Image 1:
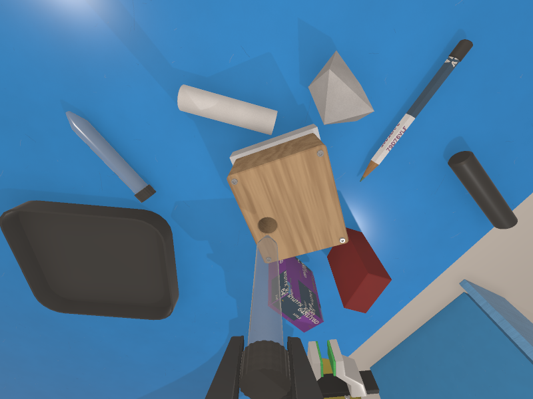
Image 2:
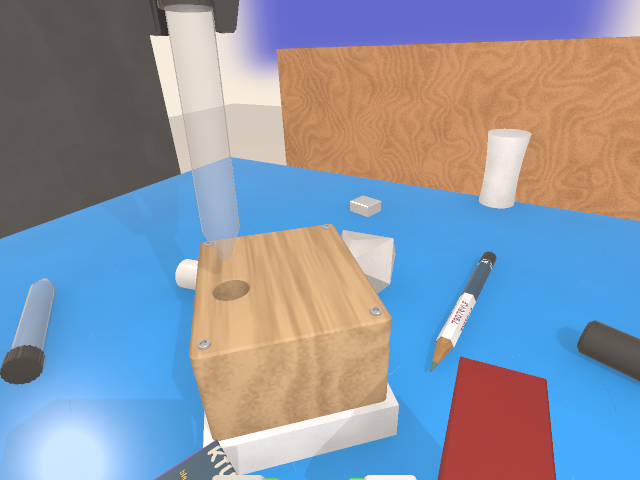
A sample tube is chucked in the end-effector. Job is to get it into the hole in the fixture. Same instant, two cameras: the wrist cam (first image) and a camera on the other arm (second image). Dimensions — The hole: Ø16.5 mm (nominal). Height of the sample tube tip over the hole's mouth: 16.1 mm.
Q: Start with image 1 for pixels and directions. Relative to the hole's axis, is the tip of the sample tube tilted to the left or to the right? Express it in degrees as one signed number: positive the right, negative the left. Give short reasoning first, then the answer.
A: Tip at (267, 237)
50 mm back along its center line: (266, 281)
If it were straight, that would be at (266, 286)
The difference has a component of 0.4 px to the right
At about 1.69 px/mm, that's 0.4 / 1.69 = 0.2 mm
Its back end leans asin(0.2 / 50) = 0° that way
So: 0

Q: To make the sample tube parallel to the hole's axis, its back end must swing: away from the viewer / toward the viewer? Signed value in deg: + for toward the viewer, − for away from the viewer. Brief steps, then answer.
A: Tip at (267, 237)
50 mm back along its center line: (266, 281)
If it were straight, that would be at (266, 286)
The difference has a component of 4.6 px toward the viewer
At about 1.25 px/mm, that's 4.6 / 1.25 = 3.7 mm
Its back end leans asin(3.7 / 50) = 4° that way, so its tip points away from the viewer
So: -4

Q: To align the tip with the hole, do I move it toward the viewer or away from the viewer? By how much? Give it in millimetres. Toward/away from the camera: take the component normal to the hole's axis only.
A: 0.0 mm

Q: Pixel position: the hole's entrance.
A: (267, 226)

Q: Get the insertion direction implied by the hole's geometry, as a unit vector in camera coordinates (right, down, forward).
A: [0.02, -0.44, 0.90]

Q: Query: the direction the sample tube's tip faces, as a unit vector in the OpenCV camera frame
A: [0.01, -0.37, 0.93]

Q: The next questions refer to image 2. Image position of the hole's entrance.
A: (231, 288)

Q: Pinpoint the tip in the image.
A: (225, 258)

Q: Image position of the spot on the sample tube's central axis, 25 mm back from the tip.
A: (217, 204)

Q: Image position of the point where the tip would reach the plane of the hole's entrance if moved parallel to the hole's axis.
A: (231, 288)

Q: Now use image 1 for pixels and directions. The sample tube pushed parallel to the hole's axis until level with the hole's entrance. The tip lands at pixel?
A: (267, 226)
